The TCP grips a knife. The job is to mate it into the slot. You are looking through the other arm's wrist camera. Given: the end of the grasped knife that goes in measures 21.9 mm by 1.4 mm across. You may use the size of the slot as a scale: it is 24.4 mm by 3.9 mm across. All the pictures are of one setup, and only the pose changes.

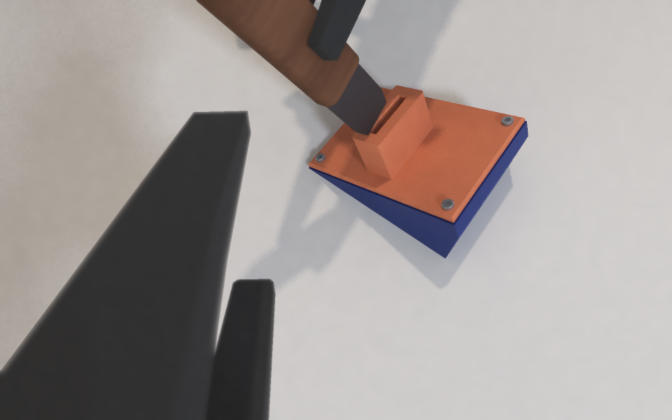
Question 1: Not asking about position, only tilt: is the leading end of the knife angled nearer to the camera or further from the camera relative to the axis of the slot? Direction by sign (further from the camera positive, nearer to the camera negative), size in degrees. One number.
13.5
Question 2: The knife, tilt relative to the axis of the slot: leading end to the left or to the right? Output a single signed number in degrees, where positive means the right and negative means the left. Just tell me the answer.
14.9
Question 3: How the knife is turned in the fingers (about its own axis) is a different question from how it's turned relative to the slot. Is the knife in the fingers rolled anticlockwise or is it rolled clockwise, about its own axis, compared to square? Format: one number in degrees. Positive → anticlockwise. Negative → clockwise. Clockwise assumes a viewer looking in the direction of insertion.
-10.7
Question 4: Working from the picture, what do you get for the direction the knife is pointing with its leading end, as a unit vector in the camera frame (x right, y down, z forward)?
[0.53, 0.31, 0.79]

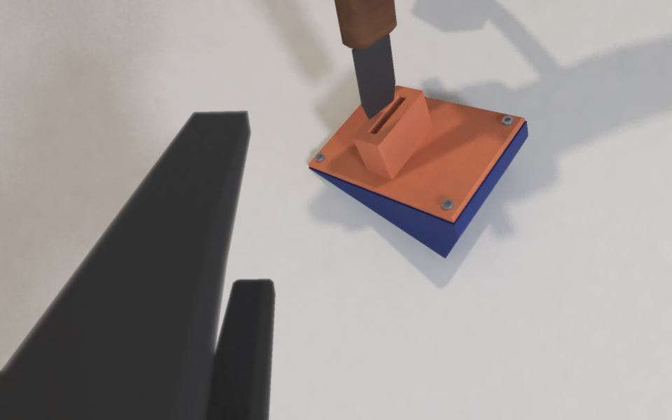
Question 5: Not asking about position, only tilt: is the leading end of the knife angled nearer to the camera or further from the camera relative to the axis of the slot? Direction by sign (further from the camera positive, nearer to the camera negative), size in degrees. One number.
-8.0
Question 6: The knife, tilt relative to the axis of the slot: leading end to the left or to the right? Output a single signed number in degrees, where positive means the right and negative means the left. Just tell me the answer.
-10.6
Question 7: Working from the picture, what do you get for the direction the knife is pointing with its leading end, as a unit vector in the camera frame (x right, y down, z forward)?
[0.20, 0.74, 0.64]

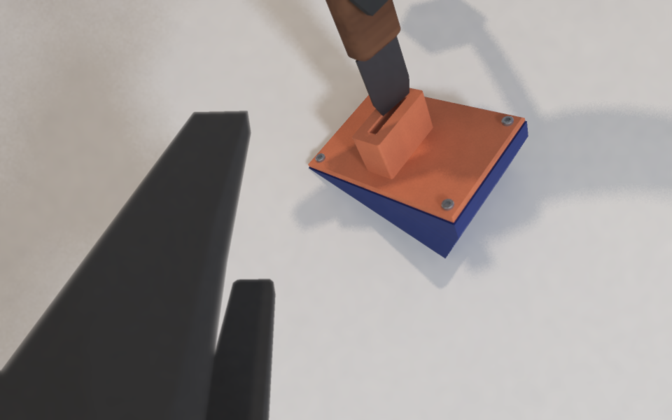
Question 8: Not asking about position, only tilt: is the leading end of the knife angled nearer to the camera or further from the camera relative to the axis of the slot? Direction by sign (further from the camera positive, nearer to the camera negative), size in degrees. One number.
-0.1
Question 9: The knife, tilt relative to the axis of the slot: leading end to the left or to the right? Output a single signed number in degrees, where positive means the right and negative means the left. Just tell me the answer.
0.0
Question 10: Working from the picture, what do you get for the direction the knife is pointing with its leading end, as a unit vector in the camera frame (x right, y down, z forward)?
[0.36, 0.60, 0.72]

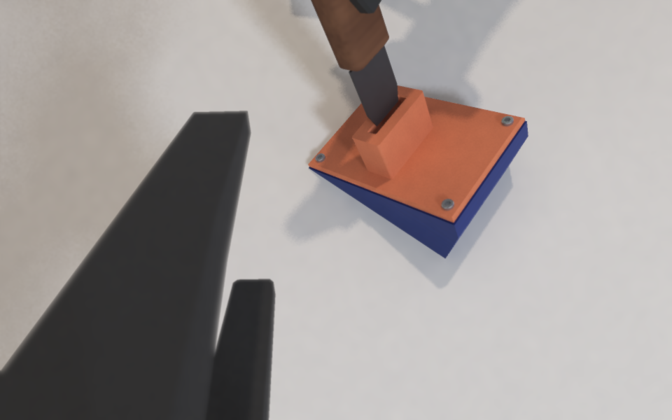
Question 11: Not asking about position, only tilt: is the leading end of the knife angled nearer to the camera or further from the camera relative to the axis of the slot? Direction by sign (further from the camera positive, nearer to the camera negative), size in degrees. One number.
0.0
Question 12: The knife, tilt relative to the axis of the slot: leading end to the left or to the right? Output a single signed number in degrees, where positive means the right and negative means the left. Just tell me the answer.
0.0
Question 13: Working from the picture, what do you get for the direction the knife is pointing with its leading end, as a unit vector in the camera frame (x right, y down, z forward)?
[0.35, 0.60, 0.72]

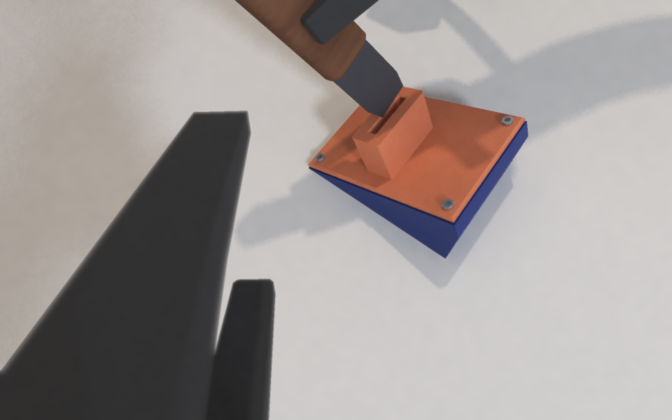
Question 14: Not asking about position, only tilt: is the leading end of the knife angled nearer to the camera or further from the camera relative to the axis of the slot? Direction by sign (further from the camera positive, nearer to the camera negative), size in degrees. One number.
3.0
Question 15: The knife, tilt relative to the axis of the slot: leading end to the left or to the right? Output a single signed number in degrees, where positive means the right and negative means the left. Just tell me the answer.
20.6
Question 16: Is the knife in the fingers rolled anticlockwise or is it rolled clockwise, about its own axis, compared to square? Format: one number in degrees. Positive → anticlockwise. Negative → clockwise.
13.5
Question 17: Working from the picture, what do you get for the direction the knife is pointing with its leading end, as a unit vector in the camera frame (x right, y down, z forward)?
[0.65, 0.40, 0.64]

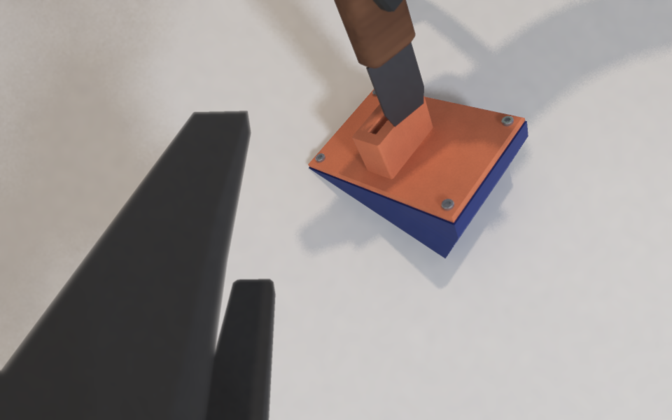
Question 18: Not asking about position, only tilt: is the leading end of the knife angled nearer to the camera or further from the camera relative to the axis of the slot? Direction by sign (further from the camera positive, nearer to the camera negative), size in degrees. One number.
-2.1
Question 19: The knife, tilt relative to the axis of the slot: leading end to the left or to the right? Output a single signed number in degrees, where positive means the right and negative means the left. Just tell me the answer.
0.3
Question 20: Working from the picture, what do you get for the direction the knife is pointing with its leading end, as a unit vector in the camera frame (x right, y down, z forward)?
[0.36, 0.62, 0.69]

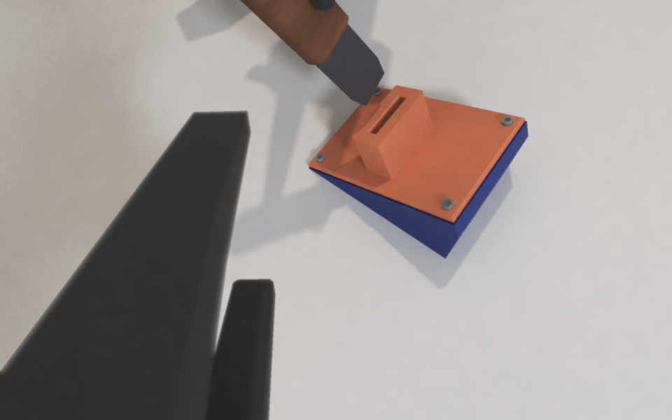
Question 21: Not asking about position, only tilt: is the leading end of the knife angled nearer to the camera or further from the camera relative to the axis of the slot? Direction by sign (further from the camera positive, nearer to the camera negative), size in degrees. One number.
4.2
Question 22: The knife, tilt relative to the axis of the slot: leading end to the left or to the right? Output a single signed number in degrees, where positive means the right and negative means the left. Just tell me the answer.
18.0
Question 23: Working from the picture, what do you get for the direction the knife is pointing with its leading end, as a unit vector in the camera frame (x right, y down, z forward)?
[0.61, 0.41, 0.68]

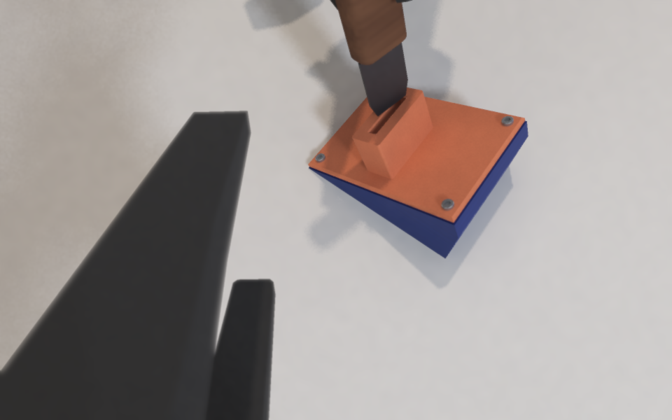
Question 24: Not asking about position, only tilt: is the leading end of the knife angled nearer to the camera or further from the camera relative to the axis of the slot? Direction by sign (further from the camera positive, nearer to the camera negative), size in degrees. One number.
6.1
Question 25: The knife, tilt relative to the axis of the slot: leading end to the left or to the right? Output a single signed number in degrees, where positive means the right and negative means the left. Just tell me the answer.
-5.4
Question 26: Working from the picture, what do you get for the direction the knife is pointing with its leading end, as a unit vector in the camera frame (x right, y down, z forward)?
[0.25, 0.55, 0.80]
